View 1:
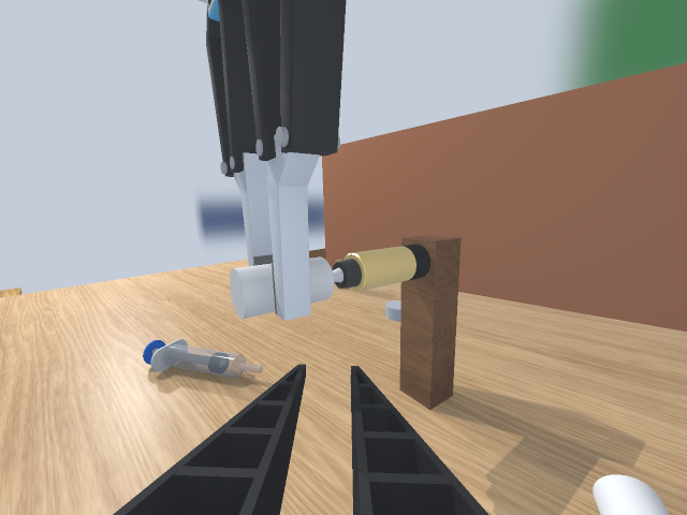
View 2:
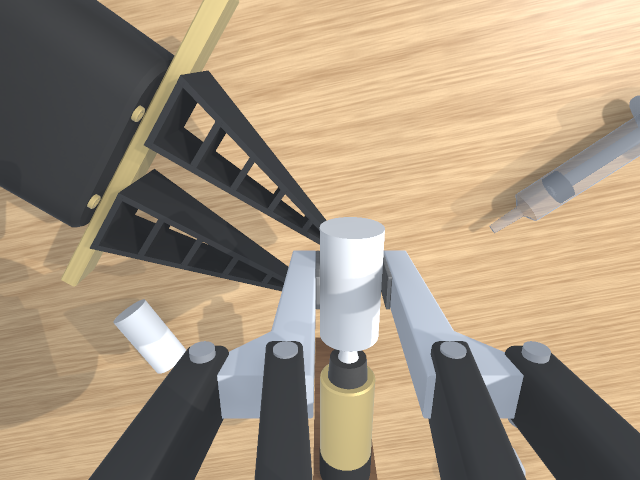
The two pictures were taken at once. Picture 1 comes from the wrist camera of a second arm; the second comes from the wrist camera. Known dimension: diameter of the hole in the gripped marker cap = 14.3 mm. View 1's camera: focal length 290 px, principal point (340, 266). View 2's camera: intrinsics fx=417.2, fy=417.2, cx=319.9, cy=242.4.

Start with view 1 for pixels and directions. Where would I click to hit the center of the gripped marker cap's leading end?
(322, 278)

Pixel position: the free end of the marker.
(330, 276)

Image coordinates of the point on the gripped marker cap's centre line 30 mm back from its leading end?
(251, 291)

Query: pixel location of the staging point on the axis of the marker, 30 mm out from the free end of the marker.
(260, 289)

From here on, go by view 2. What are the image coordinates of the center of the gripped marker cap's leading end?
(348, 334)

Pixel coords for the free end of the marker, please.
(348, 344)

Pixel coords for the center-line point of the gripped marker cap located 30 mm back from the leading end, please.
(351, 244)

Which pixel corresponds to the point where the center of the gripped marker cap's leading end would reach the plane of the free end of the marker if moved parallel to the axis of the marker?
(348, 344)

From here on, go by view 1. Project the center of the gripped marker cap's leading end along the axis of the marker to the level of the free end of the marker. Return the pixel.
(330, 276)

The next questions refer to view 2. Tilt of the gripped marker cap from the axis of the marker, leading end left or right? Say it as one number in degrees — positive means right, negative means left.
0
